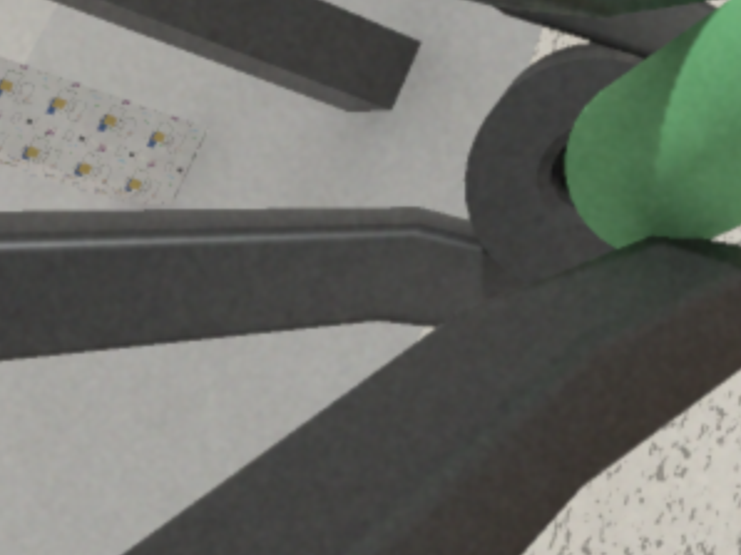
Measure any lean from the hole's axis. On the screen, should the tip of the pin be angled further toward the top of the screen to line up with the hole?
Yes

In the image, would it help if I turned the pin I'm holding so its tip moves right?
Yes

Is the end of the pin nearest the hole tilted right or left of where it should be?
left

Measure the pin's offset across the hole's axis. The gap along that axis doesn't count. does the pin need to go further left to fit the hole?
no

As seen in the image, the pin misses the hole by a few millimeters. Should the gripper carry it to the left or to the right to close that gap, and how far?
To the right, 1 mm

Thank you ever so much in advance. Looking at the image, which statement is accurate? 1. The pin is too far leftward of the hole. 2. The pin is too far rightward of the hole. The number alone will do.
1

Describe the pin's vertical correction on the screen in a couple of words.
Move it up

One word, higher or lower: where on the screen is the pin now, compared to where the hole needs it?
lower
